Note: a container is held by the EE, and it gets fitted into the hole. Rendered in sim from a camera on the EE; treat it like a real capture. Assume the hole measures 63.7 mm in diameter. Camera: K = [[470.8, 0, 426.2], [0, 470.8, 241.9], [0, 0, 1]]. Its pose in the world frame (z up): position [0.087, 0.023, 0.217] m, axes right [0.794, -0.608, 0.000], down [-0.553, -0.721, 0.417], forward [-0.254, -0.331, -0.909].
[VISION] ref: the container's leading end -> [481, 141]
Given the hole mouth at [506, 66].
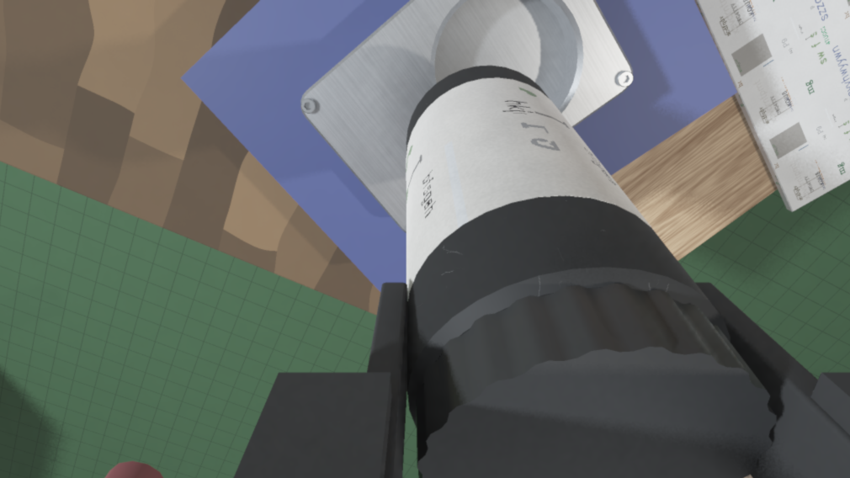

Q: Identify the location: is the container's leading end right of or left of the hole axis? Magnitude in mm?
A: 14.9 mm left

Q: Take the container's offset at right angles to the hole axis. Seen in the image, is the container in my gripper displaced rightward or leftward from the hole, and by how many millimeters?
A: Leftward, 14.9 mm

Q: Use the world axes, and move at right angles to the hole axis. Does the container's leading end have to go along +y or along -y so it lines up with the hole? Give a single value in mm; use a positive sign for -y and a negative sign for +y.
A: -9.5

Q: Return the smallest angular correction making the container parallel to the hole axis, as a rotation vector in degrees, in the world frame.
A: [-9, 4, 0]

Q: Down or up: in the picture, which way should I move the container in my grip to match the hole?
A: up

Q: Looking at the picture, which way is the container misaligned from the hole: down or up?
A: Down

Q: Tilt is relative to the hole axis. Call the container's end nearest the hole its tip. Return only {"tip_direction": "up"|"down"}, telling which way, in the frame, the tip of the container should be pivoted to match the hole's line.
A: {"tip_direction": "down"}

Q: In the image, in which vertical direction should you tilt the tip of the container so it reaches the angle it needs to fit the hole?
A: Down

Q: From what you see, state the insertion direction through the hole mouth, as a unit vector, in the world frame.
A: [0.00, 0.00, -1.00]

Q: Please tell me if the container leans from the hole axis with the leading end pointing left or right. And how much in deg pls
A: 2.1° left

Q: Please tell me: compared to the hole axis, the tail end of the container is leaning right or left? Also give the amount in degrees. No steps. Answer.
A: 2.1° right
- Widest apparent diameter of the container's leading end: 141 px
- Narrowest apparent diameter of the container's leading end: 128 px
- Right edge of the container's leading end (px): [549, 140]
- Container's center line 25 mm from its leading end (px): [491, 170]

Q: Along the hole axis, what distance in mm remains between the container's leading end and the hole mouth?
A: Unclear when looking along the axis: about 34 to 57 mm. A side view would help.
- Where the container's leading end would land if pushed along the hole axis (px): [470, 119]
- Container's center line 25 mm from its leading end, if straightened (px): [489, 158]
